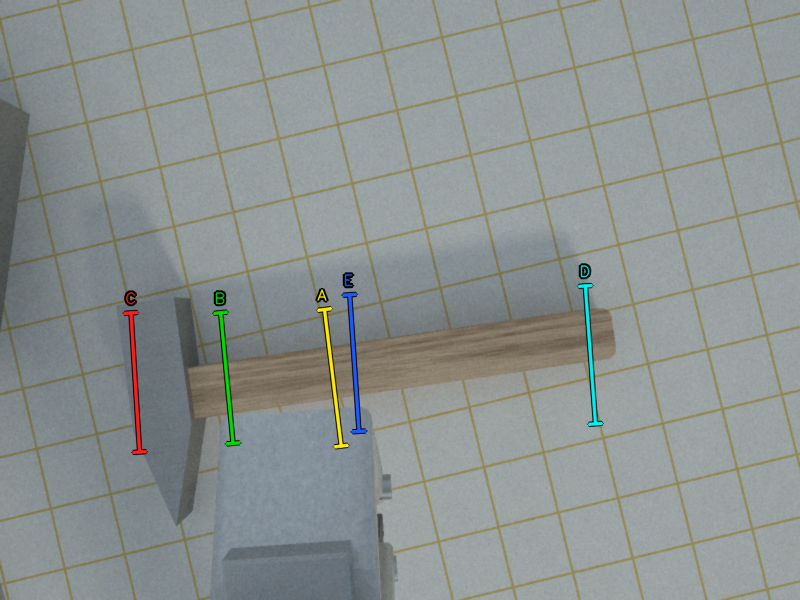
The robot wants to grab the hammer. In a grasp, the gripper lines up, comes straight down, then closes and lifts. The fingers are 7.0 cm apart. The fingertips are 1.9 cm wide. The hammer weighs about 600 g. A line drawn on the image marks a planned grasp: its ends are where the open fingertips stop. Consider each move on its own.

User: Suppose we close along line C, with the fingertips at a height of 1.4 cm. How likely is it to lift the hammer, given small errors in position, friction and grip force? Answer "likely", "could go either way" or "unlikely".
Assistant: unlikely

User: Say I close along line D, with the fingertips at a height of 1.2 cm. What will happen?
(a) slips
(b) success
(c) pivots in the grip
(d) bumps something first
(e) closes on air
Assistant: c
